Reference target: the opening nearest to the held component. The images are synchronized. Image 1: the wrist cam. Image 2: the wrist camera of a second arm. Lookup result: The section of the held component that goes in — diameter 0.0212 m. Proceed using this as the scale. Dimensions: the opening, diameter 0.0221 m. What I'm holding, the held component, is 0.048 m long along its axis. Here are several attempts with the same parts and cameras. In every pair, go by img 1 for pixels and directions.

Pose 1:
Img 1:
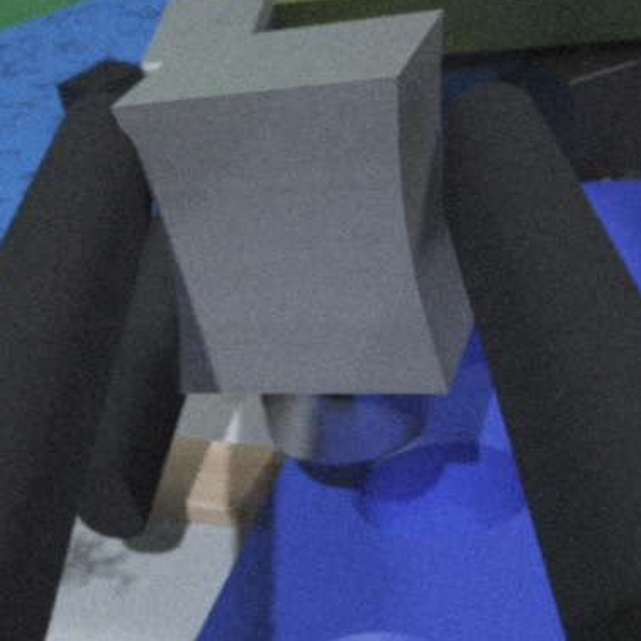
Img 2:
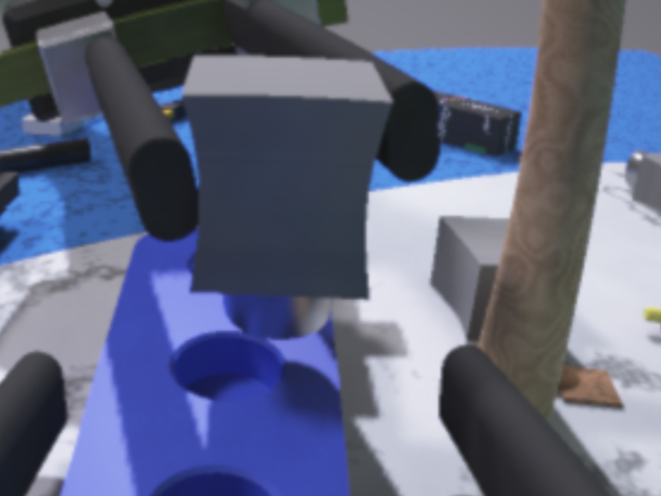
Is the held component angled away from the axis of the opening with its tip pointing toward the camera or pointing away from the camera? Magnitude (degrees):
0°

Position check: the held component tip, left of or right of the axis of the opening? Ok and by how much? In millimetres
Left, 10 mm

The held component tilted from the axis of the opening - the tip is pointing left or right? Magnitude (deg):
0°

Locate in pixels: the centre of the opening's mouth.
[443, 482]

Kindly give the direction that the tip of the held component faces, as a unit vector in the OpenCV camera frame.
[0.22, 0.90, 0.36]

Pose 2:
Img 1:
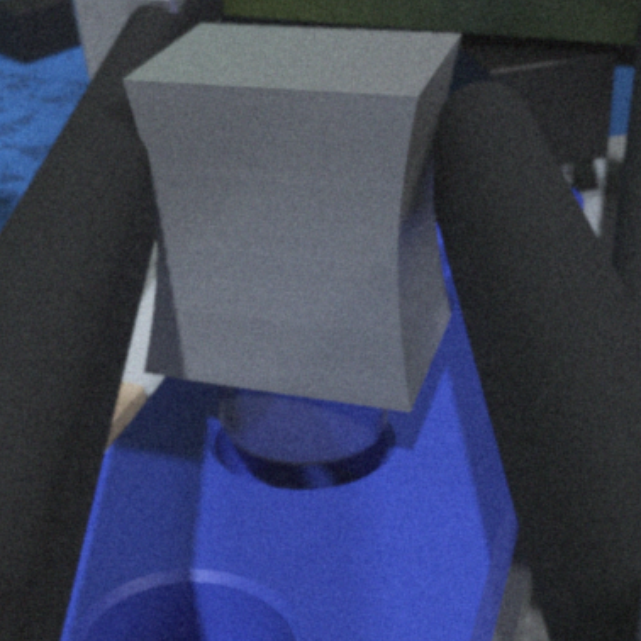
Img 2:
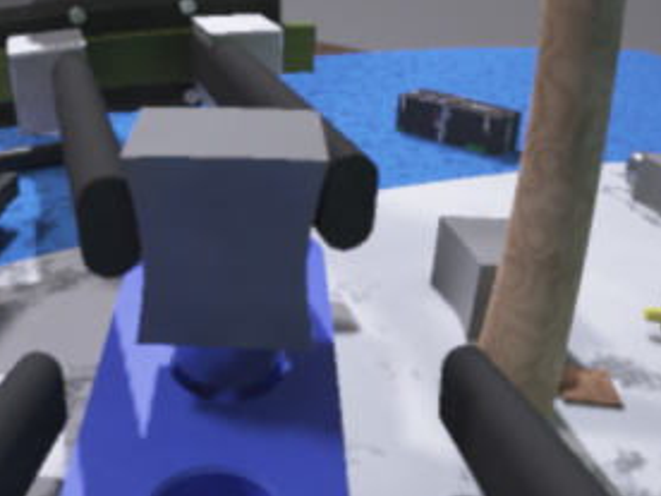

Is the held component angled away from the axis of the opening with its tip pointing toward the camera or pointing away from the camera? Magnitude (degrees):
0°

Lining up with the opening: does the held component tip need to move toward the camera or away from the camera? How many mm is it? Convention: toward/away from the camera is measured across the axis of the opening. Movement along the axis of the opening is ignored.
0 mm

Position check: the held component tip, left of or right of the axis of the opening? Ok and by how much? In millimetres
0 mm

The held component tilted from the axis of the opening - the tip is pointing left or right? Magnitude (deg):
0°

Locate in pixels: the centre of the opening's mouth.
[300, 436]

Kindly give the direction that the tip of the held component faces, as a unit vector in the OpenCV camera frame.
[0.06, 0.91, 0.40]
